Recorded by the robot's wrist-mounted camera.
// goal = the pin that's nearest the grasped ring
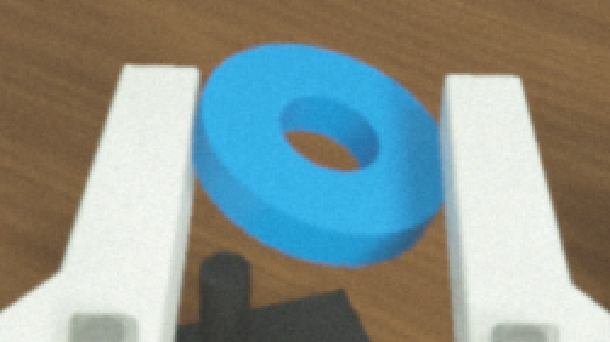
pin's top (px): [225, 269]
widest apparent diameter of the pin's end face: 52 px
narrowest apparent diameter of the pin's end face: 37 px
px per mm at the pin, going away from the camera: 5.7
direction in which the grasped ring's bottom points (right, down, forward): [-0.34, 0.68, 0.64]
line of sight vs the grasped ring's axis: 48.7°
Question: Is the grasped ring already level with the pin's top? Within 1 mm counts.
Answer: no
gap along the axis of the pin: 9.1 mm
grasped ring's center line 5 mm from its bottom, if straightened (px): [317, 136]
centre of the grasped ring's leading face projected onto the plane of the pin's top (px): [310, 217]
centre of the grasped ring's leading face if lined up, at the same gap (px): [226, 217]
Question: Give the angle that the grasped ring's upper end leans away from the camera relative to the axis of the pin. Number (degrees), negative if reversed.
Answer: -3.2
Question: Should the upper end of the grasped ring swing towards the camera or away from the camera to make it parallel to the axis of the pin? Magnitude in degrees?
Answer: away, 3.2°
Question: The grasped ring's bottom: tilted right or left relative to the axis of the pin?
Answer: left
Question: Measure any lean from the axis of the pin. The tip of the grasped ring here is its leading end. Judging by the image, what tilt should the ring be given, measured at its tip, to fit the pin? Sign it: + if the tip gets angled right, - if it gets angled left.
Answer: 15.2°
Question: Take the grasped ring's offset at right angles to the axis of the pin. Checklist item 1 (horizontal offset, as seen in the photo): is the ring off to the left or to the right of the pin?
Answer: Right
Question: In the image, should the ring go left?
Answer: Yes
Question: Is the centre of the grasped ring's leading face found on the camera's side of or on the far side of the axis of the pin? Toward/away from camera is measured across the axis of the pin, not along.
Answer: far side
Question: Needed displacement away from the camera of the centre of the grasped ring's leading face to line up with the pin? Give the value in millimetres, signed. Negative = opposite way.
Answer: -10.4
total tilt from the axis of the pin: 15.5°
